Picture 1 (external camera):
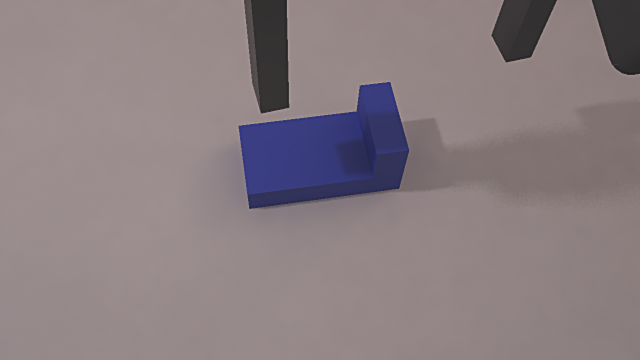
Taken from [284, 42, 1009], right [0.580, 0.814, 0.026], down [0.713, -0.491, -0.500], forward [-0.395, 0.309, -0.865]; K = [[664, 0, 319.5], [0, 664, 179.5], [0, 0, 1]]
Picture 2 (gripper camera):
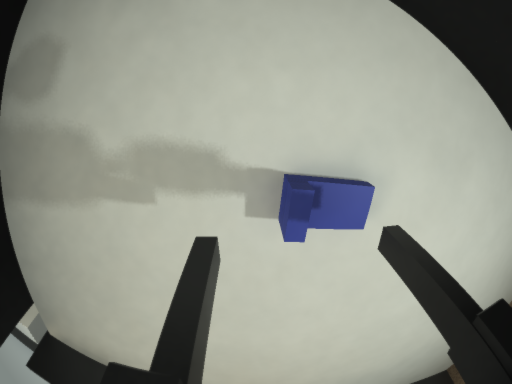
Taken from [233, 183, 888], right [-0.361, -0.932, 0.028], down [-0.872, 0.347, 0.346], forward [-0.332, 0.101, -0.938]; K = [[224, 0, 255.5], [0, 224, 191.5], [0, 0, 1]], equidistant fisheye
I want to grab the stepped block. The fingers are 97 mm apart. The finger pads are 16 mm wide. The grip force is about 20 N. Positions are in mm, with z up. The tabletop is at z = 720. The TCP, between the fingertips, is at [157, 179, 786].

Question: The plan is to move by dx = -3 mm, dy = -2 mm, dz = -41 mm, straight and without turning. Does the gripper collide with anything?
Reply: No.

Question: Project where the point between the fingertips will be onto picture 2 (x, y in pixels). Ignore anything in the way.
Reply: [297, 216]

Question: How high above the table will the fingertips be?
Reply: 25 mm
